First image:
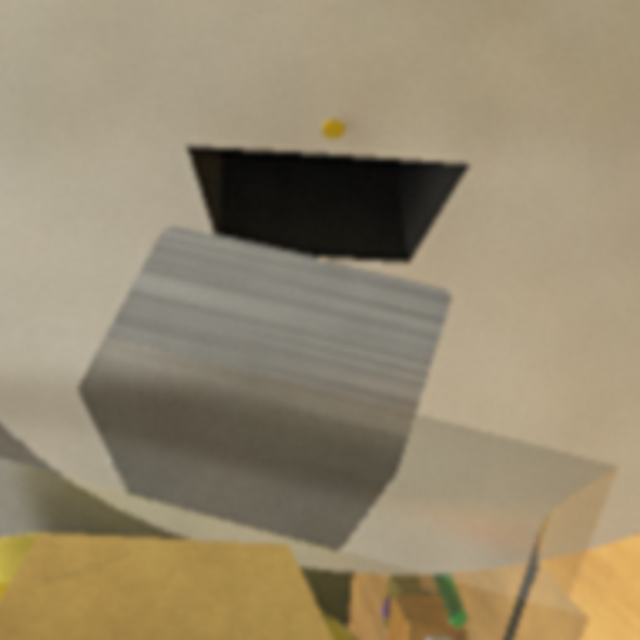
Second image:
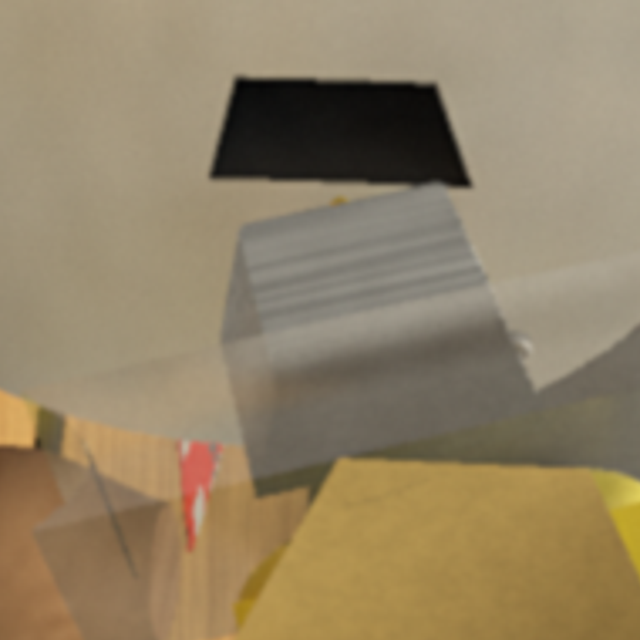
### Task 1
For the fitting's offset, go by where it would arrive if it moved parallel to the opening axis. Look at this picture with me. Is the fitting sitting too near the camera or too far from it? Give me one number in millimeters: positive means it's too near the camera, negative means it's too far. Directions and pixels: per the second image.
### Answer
-0.8 mm

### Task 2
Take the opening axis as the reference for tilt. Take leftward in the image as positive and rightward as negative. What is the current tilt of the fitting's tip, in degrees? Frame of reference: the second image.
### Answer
17.2°

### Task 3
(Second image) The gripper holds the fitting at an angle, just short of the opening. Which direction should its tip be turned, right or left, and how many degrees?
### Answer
Right, 17.2 degrees

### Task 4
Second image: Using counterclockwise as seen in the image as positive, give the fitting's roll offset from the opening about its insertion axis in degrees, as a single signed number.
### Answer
3.1

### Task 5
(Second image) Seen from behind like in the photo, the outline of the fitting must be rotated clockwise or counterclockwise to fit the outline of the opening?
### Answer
clockwise

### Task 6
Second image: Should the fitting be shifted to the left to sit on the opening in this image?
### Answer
Yes

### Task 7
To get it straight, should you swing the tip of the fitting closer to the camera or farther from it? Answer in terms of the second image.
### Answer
closer
